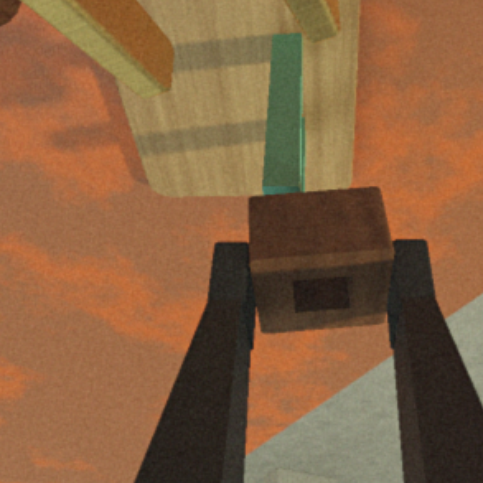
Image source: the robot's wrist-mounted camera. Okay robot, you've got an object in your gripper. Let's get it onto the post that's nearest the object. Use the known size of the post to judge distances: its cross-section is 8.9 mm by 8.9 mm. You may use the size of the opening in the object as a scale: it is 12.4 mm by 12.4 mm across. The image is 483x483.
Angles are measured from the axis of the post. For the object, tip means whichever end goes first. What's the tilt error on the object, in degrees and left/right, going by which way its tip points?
5° left

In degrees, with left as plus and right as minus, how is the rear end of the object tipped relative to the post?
-5°

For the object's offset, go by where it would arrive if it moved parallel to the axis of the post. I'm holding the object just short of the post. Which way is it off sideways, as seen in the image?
Right.

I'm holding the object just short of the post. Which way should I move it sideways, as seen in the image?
Left.

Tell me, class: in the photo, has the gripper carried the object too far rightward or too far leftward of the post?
It has carried it too far rightward.
